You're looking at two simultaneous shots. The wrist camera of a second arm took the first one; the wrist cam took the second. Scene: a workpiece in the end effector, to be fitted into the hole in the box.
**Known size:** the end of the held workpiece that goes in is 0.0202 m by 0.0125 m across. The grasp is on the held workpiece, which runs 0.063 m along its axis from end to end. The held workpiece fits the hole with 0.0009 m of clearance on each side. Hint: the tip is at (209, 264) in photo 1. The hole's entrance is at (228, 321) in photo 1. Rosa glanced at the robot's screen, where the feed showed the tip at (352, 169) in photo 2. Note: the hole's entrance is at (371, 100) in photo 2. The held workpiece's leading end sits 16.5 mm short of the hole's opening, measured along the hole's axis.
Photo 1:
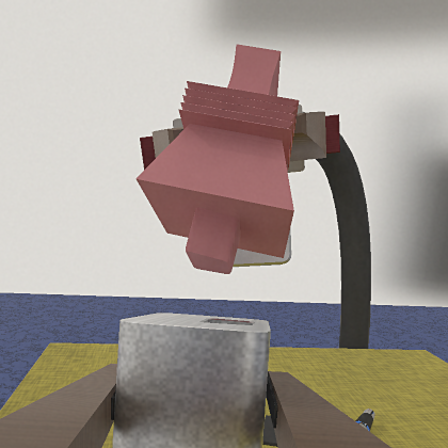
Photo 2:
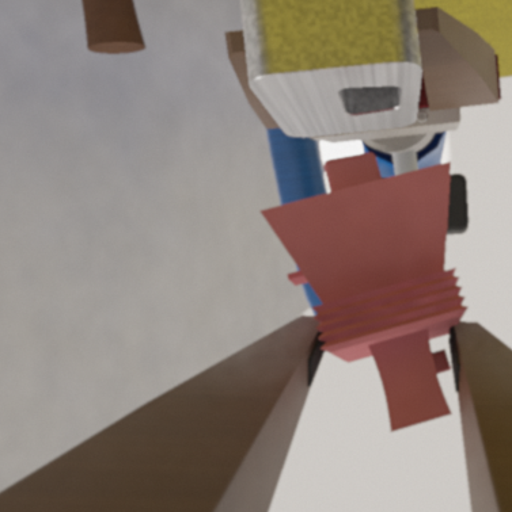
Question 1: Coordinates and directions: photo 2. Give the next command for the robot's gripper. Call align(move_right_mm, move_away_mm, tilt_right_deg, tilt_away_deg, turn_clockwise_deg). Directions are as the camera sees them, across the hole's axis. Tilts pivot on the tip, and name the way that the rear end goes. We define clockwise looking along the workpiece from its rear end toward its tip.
align(6.8, -1.5, -9, 12, -1)
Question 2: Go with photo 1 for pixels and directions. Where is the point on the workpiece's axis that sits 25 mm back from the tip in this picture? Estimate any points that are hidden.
(229, 186)
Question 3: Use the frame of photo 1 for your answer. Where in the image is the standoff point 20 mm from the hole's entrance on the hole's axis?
(233, 254)
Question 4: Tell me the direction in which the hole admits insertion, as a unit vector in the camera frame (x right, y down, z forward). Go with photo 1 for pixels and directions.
[-0.07, 1.00, 0.03]
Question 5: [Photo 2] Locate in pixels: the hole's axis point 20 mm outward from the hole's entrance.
(380, 179)
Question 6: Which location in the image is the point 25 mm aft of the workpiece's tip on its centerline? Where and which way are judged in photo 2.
(377, 262)
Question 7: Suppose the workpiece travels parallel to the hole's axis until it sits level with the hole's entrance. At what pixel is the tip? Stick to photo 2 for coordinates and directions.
(344, 105)
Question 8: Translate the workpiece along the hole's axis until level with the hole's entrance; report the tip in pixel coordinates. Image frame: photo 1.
(205, 320)
